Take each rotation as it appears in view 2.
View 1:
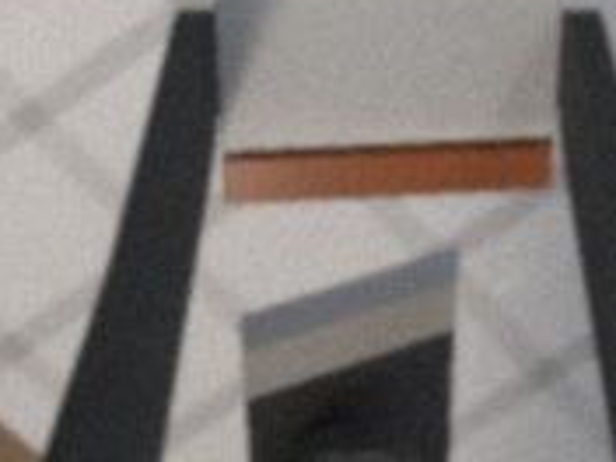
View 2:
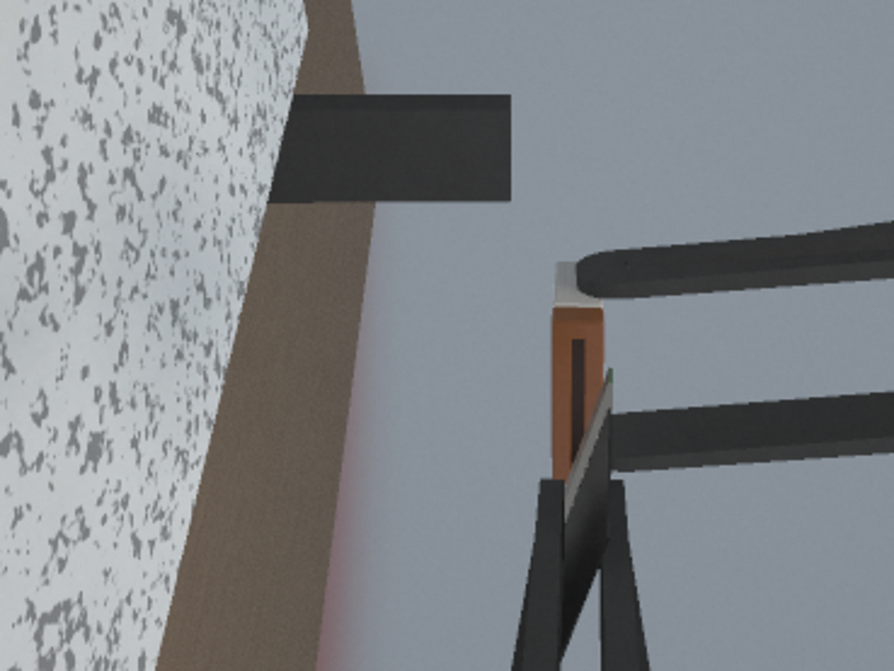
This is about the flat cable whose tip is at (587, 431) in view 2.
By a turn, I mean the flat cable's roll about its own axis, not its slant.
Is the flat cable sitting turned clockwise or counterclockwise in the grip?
Clockwise

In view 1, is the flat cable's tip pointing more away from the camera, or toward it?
Toward
